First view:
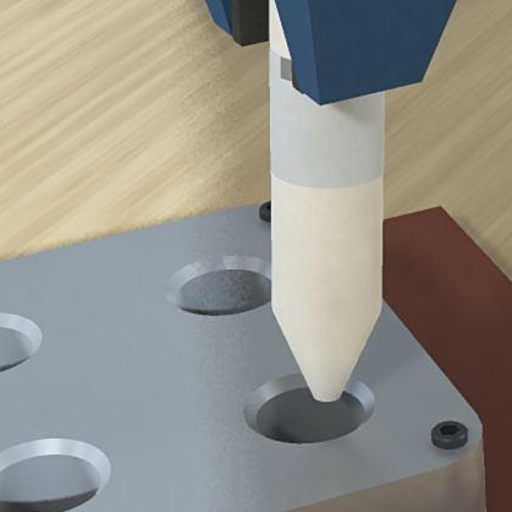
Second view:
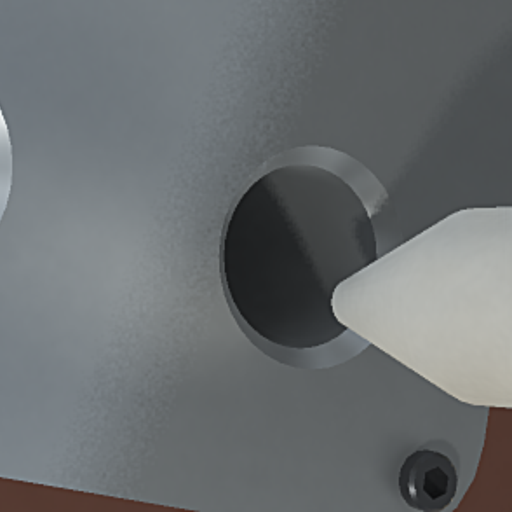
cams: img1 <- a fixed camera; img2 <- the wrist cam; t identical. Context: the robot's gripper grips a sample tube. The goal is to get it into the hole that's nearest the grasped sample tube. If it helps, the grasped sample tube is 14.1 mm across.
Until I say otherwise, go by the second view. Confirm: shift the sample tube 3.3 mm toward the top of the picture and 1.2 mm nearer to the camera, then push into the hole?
No. Swing the sample tube's tail end 4° toward the bottom of the picture and 7° nearer to the camera, pivoting on its tip. Then make that move, and slide it straight in.

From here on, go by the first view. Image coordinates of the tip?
(326, 395)

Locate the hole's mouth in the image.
(309, 406)

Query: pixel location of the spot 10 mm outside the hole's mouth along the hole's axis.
(303, 342)

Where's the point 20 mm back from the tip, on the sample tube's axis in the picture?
(327, 255)

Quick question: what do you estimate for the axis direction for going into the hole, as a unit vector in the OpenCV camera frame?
[0.05, 0.85, 0.52]

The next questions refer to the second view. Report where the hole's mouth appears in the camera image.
(313, 257)

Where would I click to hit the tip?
(348, 303)

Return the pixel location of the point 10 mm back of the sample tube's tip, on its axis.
(450, 305)

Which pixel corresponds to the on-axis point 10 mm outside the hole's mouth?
(399, 264)

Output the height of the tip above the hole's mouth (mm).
3.1

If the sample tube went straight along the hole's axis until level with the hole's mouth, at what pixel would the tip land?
(323, 300)

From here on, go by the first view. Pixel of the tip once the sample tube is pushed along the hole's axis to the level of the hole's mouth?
(328, 415)

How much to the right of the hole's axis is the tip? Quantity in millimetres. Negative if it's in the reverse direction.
+2.4

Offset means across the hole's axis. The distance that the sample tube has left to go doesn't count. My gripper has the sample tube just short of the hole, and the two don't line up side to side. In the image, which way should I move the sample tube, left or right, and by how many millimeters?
Left, 2.4 mm
